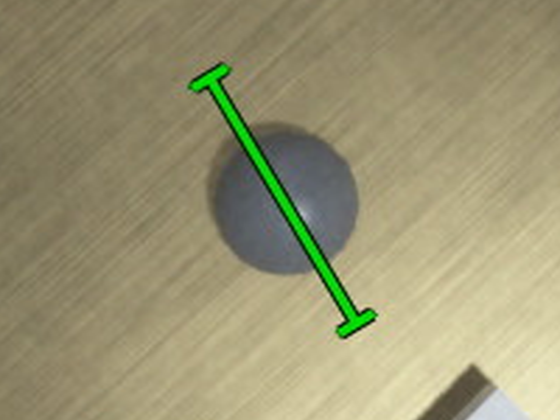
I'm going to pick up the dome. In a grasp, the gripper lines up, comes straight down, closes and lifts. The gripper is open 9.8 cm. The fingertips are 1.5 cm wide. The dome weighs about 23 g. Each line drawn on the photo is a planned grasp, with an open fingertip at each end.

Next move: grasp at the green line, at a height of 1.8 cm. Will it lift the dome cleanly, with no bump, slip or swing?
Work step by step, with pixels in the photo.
Open fingertips: (209, 78) and (356, 323)
Way in: clear.
The fingers overlap it by 0.9 cm from their tips.
They meet a corner or a slope.
That's too steep for friction to hold.
Answer: No.
